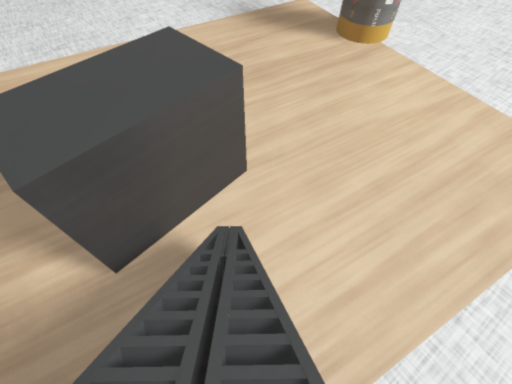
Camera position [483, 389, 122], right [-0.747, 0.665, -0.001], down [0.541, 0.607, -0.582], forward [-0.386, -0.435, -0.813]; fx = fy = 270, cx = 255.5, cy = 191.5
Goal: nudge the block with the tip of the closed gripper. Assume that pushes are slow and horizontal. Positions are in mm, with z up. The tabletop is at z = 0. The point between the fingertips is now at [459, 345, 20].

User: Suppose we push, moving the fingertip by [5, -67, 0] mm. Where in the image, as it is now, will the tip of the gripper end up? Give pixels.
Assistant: [141, 156]

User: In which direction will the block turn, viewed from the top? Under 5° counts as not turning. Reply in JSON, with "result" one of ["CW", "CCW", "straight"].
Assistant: {"result": "straight"}

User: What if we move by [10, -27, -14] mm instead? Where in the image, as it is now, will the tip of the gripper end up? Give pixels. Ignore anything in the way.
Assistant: [181, 227]

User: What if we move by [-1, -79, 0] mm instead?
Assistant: [140, 138]
